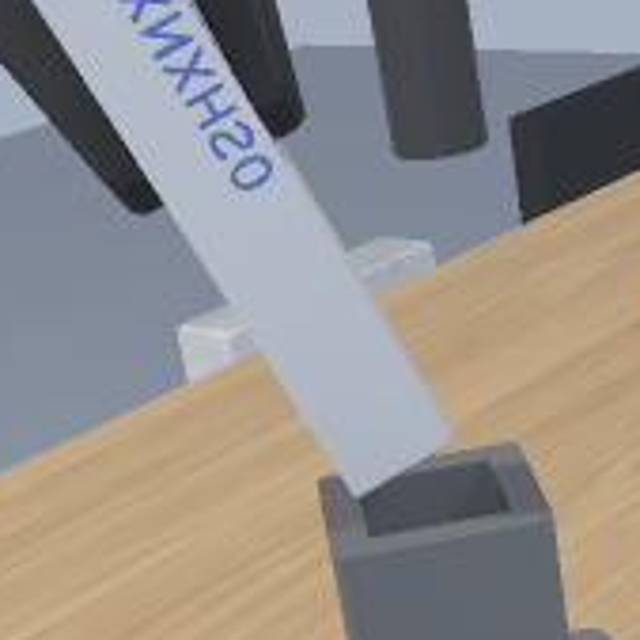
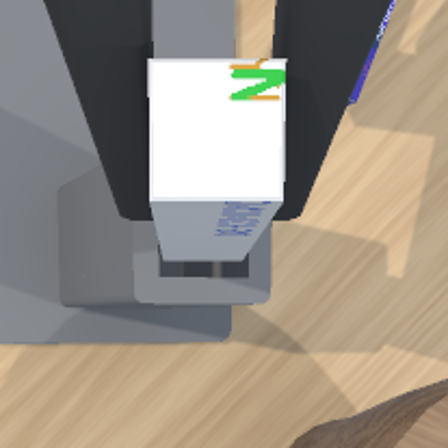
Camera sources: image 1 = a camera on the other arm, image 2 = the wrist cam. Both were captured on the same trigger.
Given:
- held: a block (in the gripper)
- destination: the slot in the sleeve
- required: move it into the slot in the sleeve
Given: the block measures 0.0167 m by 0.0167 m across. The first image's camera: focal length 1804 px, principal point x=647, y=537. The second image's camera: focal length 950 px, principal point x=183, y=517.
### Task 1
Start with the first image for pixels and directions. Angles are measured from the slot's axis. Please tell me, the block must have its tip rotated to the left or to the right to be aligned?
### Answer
To the left.
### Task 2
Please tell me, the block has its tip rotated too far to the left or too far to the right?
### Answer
Too far to the right.
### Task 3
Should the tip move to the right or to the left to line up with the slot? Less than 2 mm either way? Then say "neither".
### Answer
right
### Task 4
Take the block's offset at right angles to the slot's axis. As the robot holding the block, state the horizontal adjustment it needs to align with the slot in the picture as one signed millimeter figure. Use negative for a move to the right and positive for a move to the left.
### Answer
-3.6 mm
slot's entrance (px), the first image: x=431, y=497
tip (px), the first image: x=399, y=453
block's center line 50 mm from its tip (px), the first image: x=218, y=163
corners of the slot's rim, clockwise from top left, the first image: x=354, y=484, x=488, y=459, x=511, y=511, x=368, y=538
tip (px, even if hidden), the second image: x=203, y=219
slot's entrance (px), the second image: x=204, y=227
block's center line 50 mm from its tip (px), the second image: x=209, y=178
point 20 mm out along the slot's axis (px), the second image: x=242, y=217
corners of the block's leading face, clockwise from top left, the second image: x=165, y=180, x=240, y=180, x=239, y=258, x=165, y=258
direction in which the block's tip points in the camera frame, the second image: [0.00, -0.18, 0.98]
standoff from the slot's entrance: 7.7 mm
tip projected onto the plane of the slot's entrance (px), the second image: x=189, y=223
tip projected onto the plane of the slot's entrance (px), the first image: x=407, y=499
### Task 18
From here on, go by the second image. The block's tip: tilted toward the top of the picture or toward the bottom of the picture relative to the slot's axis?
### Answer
down
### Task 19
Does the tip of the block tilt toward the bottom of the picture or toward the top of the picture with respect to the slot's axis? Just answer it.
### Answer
down
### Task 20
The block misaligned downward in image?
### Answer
No
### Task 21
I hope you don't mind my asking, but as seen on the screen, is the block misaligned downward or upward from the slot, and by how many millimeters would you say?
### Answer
Upward, 1.6 mm
